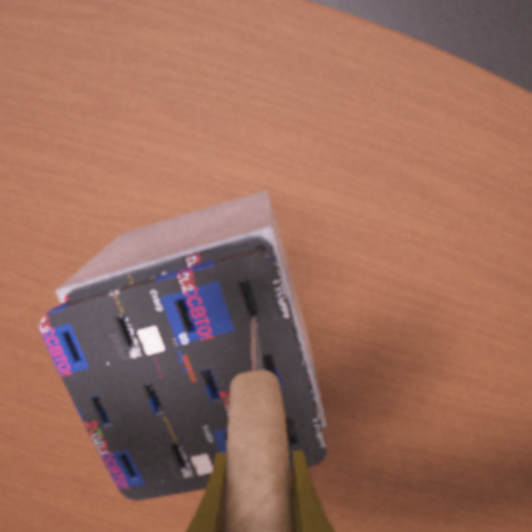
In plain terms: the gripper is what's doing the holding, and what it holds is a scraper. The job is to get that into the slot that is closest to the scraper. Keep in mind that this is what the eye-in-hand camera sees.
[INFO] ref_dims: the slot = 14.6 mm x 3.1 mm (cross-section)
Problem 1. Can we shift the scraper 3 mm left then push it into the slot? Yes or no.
No. Swing the scraper's back end 4 deg towards the camera, pivoting on its leading end. Turn it 6 deg counterclockwise, as seen from its back end. Then make that move, and slide it straight in.
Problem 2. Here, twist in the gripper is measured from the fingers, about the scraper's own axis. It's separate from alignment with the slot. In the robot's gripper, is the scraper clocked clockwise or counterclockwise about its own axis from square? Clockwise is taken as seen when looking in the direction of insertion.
counterclockwise
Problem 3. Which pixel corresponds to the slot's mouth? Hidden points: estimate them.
(249, 300)
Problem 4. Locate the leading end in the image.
(256, 327)
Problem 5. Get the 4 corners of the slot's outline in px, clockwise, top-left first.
(240, 284), (248, 282), (258, 315), (250, 317)
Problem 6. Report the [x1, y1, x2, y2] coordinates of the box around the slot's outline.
[240, 282, 258, 317]
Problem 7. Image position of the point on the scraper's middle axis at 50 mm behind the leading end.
(258, 416)
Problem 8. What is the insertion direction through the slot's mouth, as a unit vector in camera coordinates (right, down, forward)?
[0.00, -0.35, 0.94]
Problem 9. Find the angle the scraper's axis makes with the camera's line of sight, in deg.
27 deg
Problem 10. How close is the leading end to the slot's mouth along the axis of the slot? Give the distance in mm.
28 mm
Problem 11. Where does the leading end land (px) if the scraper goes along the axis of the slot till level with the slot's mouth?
(256, 300)
